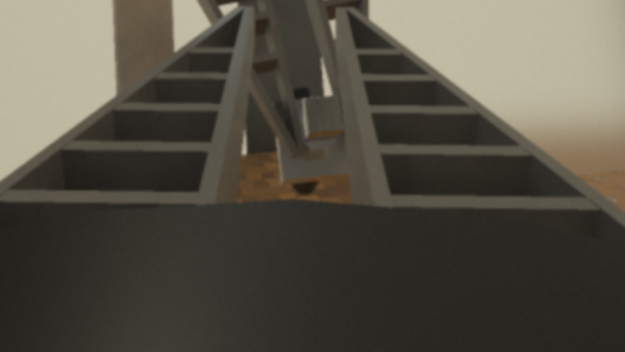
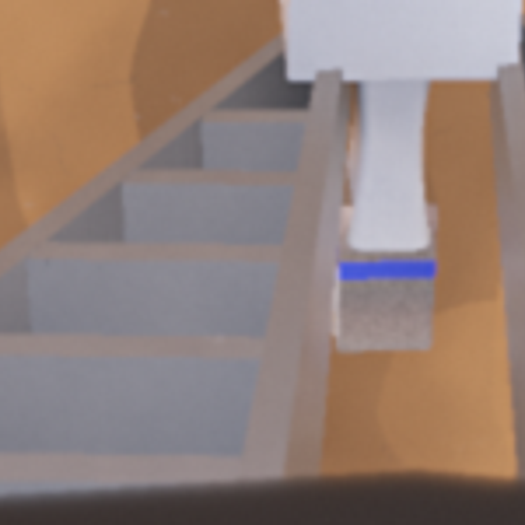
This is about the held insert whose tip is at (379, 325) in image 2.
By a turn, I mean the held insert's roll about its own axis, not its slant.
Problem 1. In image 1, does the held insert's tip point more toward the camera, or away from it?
Toward
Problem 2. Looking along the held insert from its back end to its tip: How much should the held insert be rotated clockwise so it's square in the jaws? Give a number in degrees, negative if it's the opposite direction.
6.7
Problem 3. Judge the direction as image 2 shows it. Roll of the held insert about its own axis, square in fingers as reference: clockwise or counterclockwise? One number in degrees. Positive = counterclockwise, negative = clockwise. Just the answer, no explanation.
6.7
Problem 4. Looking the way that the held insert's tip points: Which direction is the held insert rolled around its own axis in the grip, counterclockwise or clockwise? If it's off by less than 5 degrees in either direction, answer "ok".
Counterclockwise
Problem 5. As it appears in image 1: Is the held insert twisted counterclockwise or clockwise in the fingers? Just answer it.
Clockwise
